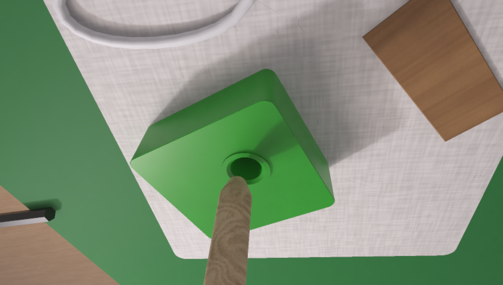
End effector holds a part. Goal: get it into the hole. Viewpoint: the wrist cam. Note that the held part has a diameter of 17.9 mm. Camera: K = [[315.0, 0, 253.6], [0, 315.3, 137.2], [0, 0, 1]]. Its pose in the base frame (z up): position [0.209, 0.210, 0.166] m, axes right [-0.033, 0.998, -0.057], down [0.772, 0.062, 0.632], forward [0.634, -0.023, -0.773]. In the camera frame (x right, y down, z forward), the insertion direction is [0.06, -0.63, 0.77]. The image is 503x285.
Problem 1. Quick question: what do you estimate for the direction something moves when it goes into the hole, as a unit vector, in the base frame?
[0.00, 0.00, -1.00]
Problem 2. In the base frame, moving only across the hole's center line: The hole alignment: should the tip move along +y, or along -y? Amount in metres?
0.004 m +y
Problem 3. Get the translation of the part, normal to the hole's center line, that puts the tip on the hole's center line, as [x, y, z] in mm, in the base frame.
[0.1, 4.1, 0.0]
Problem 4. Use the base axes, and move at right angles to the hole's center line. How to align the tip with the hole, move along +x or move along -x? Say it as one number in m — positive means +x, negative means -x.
0.000
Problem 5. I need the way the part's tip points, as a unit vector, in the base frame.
[0.00, -0.01, -1.00]
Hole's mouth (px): [245, 171]
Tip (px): [237, 181]
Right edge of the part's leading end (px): [245, 182]
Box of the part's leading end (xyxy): [229, 176, 245, 187]
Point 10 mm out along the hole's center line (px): [244, 184]
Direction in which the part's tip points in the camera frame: [0.05, -0.63, 0.77]
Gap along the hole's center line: 0.009 m
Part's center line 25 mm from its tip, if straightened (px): [232, 218]
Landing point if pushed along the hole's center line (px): [238, 170]
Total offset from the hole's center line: 0.004 m
